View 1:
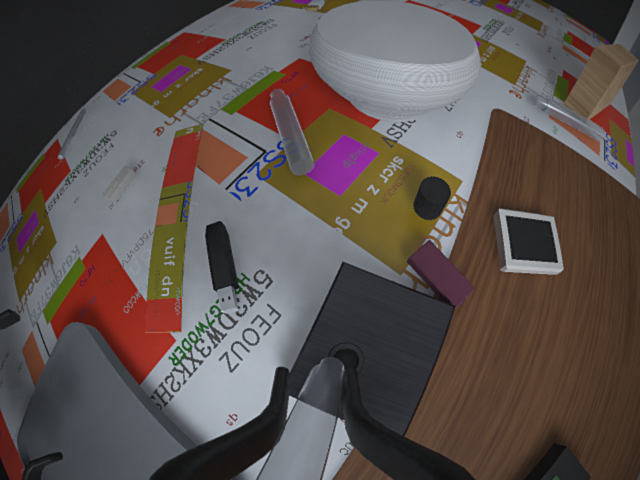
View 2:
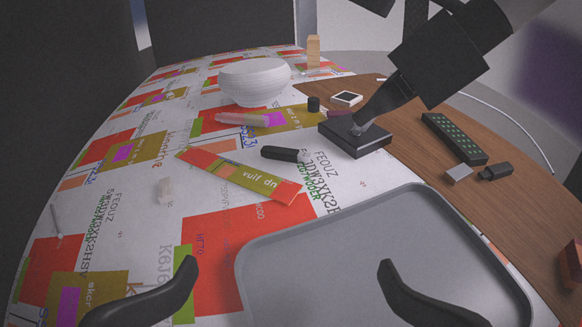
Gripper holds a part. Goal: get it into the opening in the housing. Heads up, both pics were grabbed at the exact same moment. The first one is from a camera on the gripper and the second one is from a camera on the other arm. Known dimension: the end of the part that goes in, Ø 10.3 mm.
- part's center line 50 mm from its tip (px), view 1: (302, 449)
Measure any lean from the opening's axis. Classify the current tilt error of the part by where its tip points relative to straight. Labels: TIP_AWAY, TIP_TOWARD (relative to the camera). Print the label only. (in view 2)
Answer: TIP_AWAY
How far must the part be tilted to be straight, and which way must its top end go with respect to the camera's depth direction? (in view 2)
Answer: 16 degrees, top end away from the camera
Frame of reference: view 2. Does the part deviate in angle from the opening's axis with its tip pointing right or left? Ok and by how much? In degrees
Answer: left, 23°
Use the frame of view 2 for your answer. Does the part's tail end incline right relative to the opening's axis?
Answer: yes
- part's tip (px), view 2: (355, 132)
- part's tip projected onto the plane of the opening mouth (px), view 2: (355, 134)
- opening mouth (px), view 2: (354, 131)
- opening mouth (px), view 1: (345, 360)
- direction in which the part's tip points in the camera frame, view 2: [-0.26, 0.48, 0.84]
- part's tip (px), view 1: (331, 367)
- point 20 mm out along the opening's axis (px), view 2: (356, 115)
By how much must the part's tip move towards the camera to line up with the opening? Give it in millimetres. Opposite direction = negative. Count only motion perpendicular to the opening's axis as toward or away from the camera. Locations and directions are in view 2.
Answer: -6.5
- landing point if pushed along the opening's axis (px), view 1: (332, 366)
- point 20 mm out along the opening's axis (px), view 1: (346, 360)
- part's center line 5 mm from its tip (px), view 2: (357, 129)
